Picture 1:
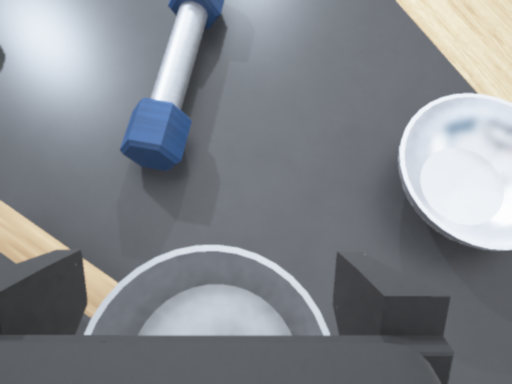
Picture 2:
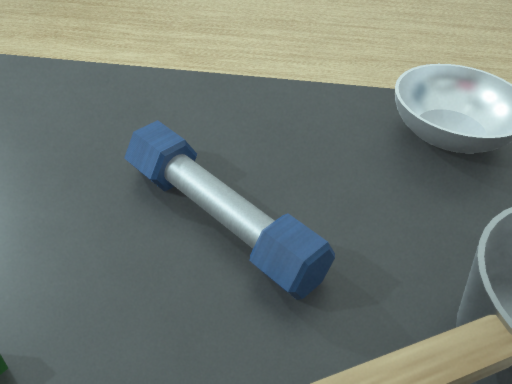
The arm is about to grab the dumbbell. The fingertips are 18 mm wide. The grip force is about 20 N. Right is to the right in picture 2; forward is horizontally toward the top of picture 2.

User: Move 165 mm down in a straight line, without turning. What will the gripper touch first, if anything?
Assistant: The pan
